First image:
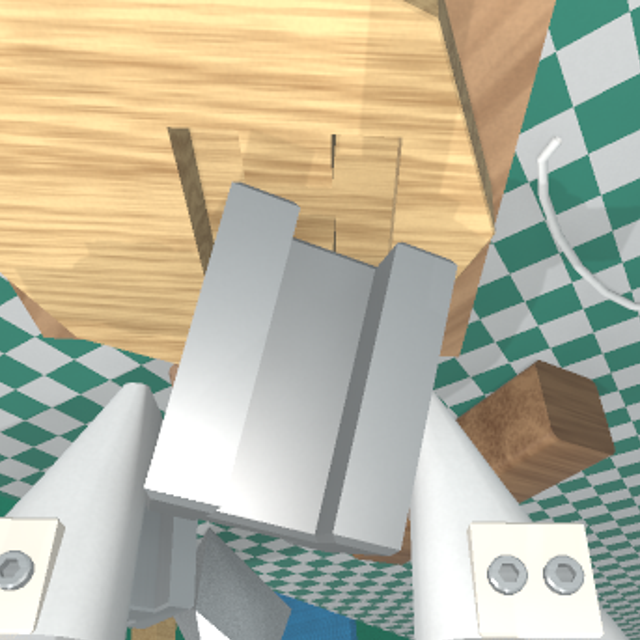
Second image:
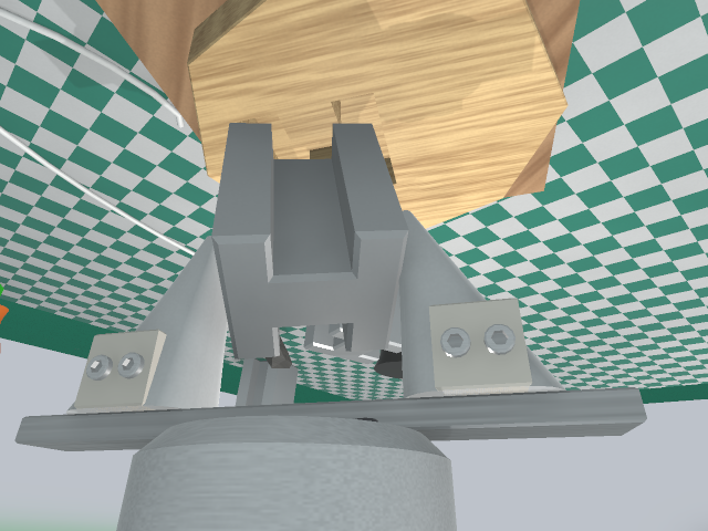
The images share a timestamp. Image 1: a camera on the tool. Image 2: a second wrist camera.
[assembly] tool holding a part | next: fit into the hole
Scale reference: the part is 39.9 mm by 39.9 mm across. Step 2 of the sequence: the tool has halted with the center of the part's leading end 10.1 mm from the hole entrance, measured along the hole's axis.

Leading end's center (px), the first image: [321, 266]
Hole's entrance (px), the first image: [291, 223]
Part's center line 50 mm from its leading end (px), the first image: [258, 518]
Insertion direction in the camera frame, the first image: [0.05, -0.88, 0.48]
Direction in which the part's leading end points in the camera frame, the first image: [0.21, -0.95, 0.21]
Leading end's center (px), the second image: [303, 181]
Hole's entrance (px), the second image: [324, 155]
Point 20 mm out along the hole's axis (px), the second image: [324, 205]
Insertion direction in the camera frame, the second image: [-0.04, -0.87, 0.49]
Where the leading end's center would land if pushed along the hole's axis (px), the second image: [303, 157]
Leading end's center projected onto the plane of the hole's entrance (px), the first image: [324, 228]

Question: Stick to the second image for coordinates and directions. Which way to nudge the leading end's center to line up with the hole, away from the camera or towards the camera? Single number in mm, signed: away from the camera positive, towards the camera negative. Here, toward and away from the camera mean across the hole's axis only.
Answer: -1

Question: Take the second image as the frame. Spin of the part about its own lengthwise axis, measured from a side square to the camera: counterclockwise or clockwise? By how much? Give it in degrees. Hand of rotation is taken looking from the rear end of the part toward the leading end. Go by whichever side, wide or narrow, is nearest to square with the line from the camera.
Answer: Clockwise, 3°

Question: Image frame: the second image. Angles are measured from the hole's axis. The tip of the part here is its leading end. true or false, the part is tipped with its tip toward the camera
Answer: false

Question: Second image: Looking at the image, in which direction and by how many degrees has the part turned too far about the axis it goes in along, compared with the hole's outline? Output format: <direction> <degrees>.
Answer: clockwise 19

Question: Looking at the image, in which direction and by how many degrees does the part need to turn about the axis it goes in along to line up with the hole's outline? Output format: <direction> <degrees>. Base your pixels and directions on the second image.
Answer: counterclockwise 19

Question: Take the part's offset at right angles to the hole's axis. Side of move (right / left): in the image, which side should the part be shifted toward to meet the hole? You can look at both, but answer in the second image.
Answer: Right

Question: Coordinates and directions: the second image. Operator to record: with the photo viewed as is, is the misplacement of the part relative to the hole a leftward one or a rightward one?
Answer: Leftward

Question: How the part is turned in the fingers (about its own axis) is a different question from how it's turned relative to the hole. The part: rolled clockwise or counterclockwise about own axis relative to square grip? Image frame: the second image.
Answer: Clockwise

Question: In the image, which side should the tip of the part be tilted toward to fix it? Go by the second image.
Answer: Right

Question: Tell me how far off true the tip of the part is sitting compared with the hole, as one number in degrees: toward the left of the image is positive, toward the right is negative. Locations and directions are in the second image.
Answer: 4°
